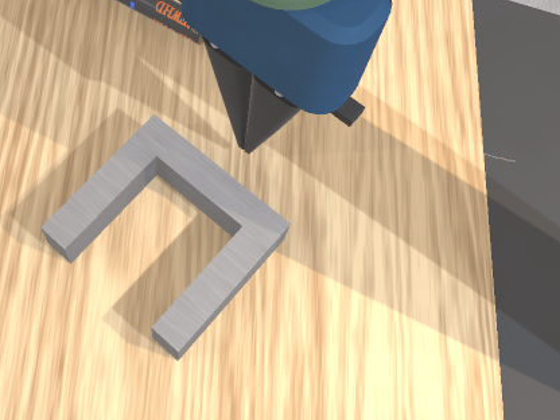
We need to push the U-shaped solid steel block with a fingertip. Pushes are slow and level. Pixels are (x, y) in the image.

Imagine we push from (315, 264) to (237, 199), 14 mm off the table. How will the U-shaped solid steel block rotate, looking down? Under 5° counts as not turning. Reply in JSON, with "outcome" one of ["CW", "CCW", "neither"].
{"outcome": "CCW"}
